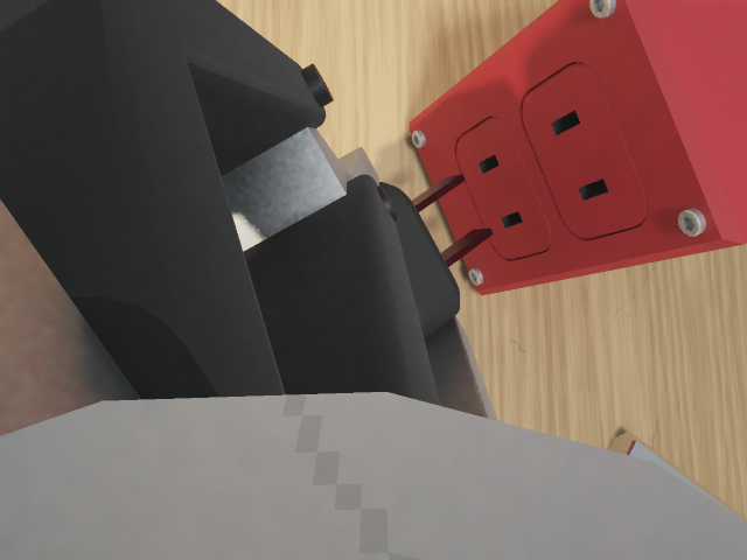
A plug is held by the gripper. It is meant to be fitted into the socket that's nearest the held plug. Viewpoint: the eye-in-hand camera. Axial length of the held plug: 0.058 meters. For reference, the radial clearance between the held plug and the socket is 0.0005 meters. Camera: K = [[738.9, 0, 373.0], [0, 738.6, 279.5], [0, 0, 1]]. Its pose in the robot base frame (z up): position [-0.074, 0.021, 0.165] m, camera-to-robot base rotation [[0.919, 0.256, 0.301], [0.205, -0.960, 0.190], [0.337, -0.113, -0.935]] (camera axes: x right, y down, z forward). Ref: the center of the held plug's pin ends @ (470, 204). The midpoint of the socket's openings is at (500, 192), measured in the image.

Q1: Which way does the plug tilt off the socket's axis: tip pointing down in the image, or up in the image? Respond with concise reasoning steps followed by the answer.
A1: Tip at (470, 204)
10 mm back along its center line: (435, 229)
If it were straight, that would be at (430, 221)
The difference has a component of 9.7 px down in the image
At about 4.94 px/mm, that's 9.7 / 4.94 = 2.0 mm
Its back end leans asin(2.0 / 10) = 12° that way, so its tip points up in the image
So: Up
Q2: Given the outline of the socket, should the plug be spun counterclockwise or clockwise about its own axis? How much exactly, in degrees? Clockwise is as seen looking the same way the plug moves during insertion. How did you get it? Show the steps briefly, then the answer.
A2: Across its tip, its midline runs from (454, 174) to (485, 234)
Matched to the socket, that would run from (451, 175) to (488, 233)
So it's rolled about 9° clockwise
So: 9 degrees counterclockwise
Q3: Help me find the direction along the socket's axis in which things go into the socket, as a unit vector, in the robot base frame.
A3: [0.80, 0.60, 0.00]
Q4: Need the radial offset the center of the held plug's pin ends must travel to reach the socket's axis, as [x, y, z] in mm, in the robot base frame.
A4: [0.0, 0.0, 0.1]
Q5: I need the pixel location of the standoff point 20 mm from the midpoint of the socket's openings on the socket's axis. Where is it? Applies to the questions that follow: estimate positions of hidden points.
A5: (421, 225)
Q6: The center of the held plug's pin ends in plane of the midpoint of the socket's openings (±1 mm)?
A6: No
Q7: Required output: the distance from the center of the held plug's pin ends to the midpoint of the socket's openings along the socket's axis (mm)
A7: 7.7
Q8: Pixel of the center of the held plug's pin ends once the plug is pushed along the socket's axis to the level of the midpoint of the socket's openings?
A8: (500, 192)
